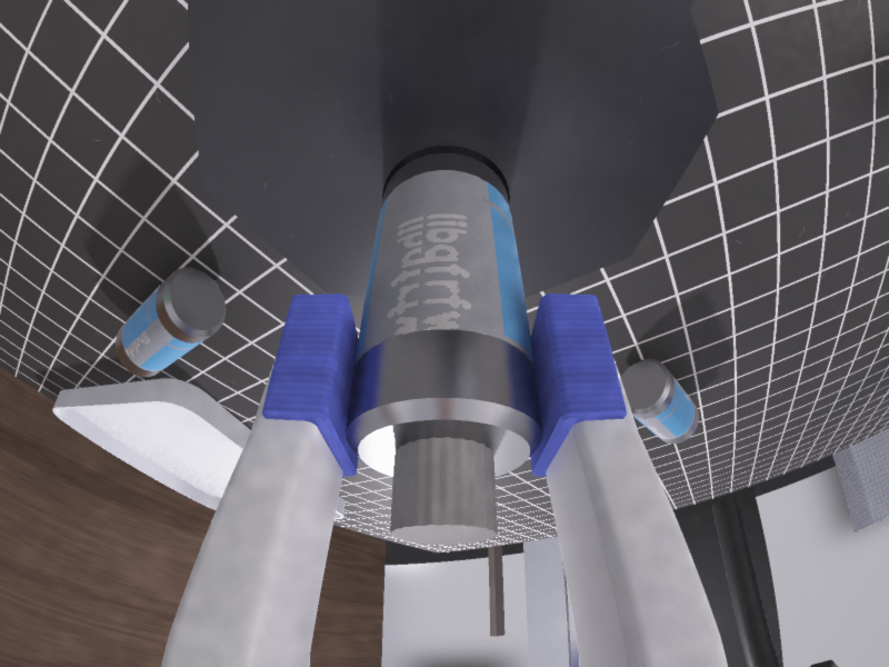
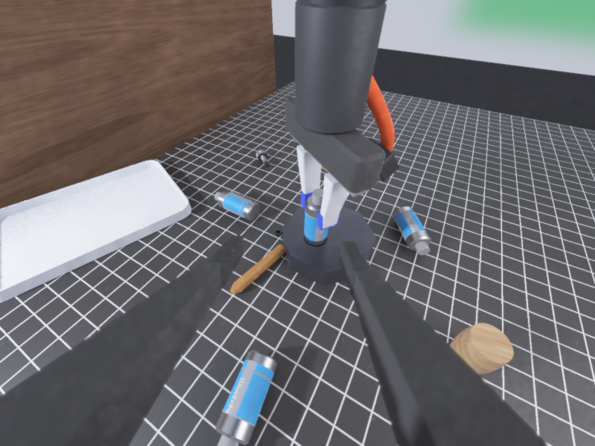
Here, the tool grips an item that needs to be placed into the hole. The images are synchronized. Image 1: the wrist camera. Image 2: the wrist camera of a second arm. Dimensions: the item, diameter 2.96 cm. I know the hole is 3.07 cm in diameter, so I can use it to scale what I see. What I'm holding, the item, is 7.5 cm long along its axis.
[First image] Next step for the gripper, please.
It's lined up and straight, so slide it straight in.

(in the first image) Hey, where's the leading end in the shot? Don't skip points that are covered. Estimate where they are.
(445, 202)

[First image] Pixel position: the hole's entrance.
(446, 201)

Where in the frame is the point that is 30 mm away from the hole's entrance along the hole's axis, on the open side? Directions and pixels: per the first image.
(446, 292)

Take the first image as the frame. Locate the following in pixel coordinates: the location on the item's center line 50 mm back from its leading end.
(444, 384)

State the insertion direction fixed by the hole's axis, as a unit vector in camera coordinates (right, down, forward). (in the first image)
[0.00, -0.79, 0.61]

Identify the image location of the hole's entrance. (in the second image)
(315, 237)

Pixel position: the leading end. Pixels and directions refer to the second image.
(315, 237)

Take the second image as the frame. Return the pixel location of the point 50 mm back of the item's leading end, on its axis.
(317, 209)

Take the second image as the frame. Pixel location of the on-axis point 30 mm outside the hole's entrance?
(317, 221)

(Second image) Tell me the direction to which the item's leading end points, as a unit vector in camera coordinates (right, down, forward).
[-0.01, 0.69, 0.73]

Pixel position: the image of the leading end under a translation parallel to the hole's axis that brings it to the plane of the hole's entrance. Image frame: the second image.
(315, 237)

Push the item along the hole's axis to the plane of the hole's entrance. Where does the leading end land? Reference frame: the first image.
(445, 202)
